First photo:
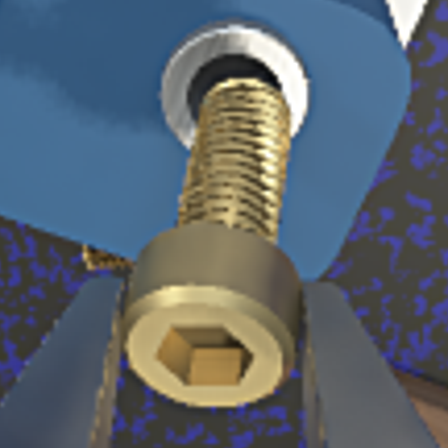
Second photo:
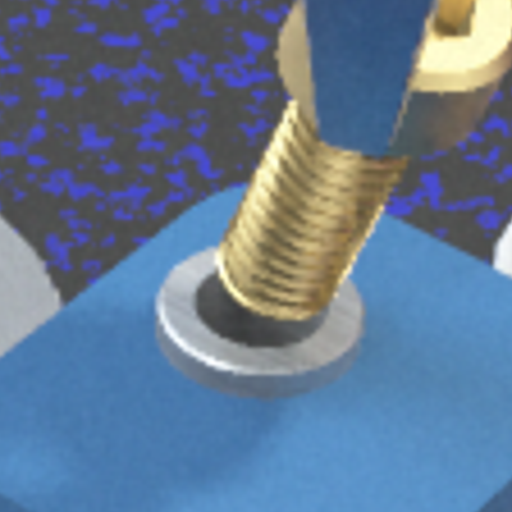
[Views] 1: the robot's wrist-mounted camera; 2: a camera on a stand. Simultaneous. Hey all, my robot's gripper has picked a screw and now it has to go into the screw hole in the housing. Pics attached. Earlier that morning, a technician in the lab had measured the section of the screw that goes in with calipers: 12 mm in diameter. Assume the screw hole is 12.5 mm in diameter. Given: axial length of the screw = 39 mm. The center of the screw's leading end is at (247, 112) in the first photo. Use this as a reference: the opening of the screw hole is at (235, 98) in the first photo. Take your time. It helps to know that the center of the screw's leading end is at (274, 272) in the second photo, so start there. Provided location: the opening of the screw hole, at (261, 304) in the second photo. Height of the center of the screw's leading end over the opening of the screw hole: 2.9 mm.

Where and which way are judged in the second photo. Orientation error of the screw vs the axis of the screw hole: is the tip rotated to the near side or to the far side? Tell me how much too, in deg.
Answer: Far side, 10 degrees
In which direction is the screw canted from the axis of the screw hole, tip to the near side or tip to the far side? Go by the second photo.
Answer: Far side
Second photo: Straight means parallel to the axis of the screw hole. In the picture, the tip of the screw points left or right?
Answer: left
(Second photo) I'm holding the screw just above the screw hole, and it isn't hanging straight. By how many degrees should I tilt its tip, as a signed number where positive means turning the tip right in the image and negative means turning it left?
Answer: 14°
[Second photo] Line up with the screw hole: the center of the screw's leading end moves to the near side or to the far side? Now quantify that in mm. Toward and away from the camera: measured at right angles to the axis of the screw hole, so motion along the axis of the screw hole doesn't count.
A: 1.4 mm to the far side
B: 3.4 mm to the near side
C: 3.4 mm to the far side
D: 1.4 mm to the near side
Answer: D
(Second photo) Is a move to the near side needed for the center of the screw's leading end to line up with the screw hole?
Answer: Yes
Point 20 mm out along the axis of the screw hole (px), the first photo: (235, 170)
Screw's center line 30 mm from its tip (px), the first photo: (215, 293)
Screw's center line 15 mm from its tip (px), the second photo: (328, 172)
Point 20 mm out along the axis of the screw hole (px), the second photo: (281, 135)
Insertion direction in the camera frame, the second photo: [0.05, 0.70, 0.71]
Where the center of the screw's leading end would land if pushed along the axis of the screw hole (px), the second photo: (272, 296)
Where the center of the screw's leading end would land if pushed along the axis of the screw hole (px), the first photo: (246, 102)
